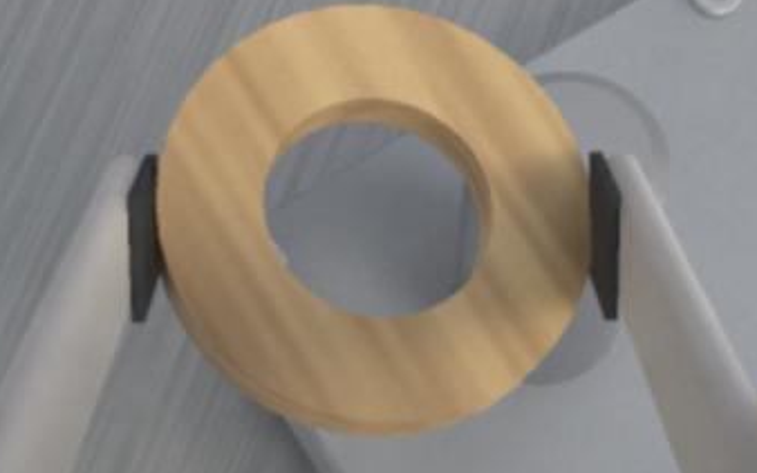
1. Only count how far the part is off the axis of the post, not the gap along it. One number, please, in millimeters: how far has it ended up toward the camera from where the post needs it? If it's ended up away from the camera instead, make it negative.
+12 mm

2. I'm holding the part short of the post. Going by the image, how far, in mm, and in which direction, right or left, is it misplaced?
18 mm, left

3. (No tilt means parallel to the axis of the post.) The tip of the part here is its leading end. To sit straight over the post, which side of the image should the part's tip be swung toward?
Right

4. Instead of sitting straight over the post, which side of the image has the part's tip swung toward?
Left

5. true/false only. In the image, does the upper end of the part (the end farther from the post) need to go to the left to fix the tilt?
true
